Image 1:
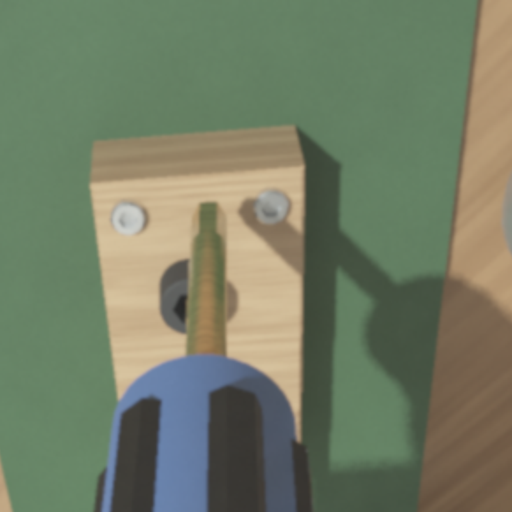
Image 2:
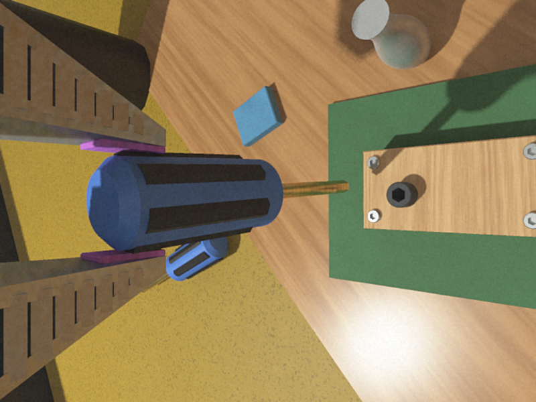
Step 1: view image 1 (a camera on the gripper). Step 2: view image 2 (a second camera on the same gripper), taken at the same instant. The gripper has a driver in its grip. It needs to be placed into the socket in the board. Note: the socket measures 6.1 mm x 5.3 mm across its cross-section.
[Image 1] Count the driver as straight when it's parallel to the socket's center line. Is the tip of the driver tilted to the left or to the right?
The tip is tilted to the right.
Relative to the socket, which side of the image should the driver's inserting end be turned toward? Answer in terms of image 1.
Left
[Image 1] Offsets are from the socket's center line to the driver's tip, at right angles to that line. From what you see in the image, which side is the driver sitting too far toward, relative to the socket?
The right
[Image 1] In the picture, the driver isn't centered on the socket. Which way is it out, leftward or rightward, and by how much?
Rightward, 4.0 mm
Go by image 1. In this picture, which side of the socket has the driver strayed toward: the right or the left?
It has strayed toward the right.
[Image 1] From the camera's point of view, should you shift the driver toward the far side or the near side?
The far side
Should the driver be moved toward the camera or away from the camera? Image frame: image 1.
away from the camera
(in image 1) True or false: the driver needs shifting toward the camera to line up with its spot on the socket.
False
